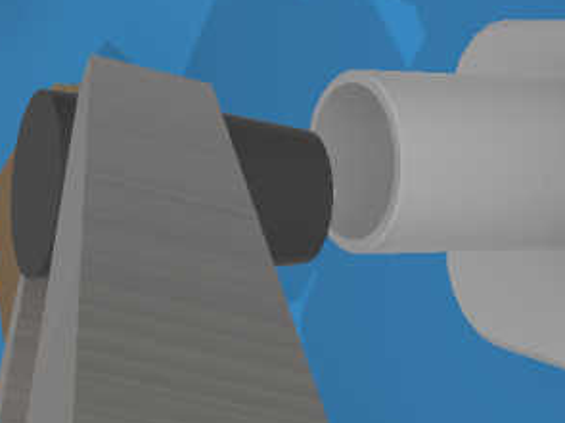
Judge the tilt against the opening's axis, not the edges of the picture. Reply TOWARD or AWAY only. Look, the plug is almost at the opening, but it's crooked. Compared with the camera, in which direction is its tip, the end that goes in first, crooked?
TOWARD
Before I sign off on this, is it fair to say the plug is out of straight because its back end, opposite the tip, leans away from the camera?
Yes
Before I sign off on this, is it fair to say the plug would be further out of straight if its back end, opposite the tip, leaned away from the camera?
Yes
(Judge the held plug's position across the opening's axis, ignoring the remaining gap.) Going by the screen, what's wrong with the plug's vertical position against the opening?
It's low
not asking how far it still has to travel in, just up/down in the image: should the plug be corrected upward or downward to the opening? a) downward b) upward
b
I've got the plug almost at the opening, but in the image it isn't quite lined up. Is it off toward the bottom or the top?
bottom
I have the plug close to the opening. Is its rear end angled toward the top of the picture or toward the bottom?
Top
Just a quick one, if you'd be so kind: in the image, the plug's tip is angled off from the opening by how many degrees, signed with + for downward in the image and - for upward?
+3°
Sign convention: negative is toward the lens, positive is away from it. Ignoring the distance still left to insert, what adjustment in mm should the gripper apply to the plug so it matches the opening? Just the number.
8
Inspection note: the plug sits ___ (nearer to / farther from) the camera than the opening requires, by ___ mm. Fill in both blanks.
Nearer to, 8 mm
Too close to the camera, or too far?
Too close.
